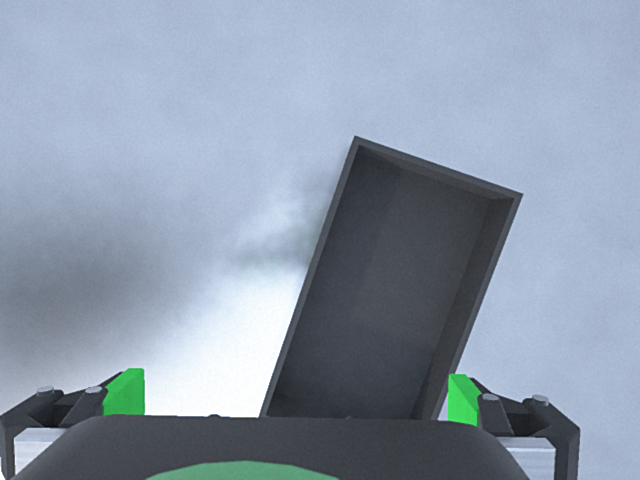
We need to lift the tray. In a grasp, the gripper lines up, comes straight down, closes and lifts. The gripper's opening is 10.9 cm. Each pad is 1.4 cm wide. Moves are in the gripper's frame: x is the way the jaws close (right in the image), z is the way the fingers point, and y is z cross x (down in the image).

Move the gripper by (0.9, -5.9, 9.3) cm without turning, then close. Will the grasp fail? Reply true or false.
true

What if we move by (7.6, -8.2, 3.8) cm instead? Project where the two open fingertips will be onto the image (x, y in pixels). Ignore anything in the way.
(352, 172) and (606, 175)

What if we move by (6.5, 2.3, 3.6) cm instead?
(323, 408) and (569, 413)

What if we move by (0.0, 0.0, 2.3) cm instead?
(168, 367) and (432, 372)

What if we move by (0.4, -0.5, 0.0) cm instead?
(156, 376) and (459, 381)
